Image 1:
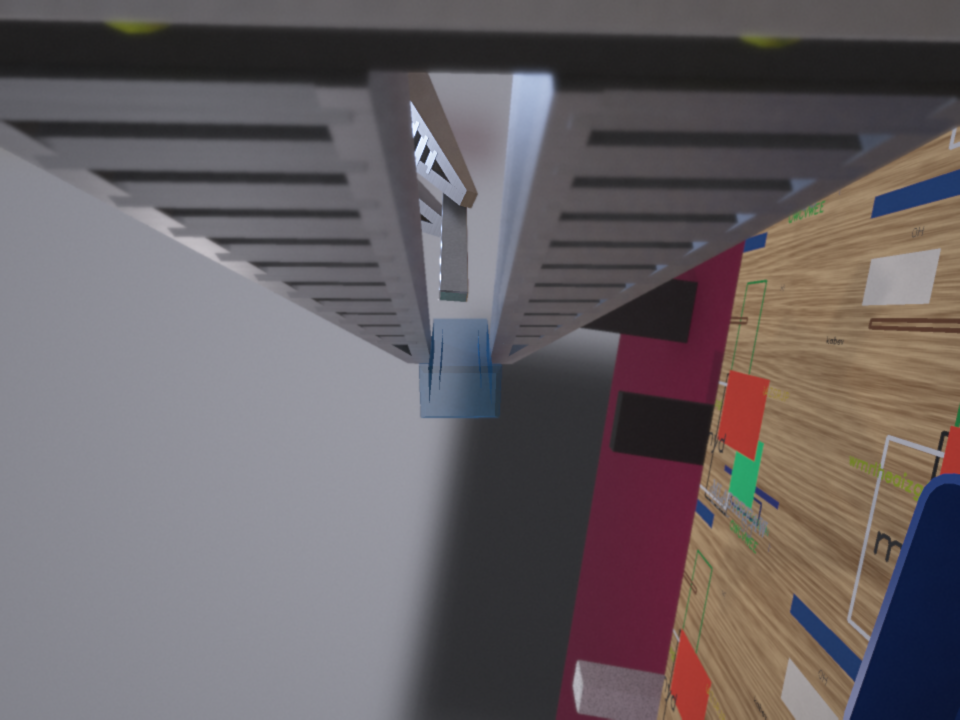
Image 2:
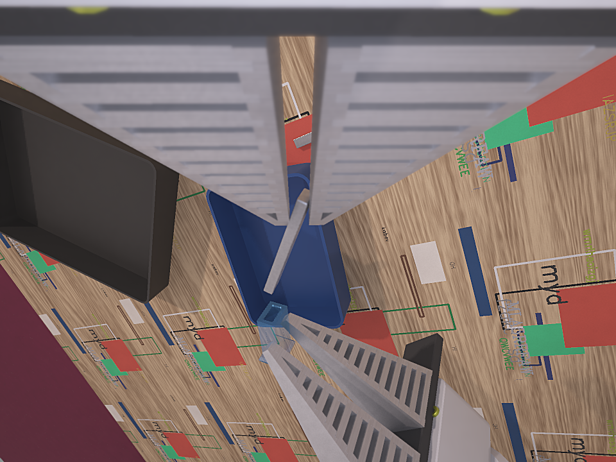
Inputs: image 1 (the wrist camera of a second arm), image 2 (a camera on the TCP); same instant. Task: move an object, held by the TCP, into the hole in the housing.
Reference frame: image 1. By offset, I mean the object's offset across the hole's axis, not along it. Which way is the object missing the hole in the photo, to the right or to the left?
It's missing it to the left.

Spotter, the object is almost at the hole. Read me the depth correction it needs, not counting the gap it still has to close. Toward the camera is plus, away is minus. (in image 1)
-2.3 mm

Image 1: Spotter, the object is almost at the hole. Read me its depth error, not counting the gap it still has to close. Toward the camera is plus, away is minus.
+2.3 mm

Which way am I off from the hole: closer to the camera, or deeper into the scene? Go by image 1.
Closer to the camera.

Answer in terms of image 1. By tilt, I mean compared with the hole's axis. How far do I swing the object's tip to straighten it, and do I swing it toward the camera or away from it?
22°, toward the camera

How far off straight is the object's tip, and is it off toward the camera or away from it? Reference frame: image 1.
22°, away from the camera

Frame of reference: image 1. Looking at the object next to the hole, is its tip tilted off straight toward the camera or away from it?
Its tip is tilted off away from the camera.
